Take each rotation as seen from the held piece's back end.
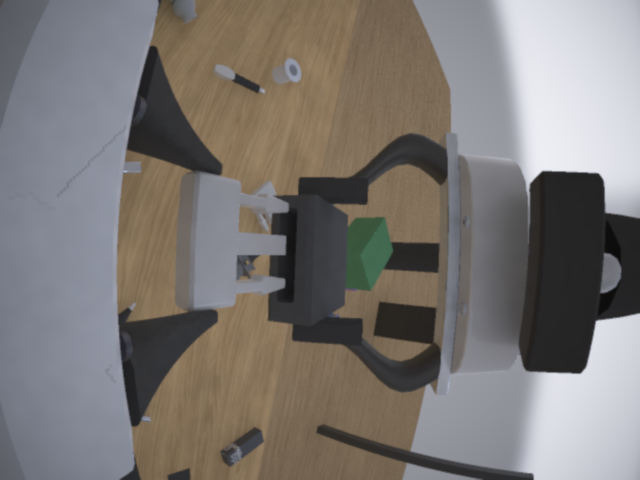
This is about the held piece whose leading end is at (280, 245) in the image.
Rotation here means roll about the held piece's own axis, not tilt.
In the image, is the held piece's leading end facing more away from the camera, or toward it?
away
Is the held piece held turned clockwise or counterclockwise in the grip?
clockwise
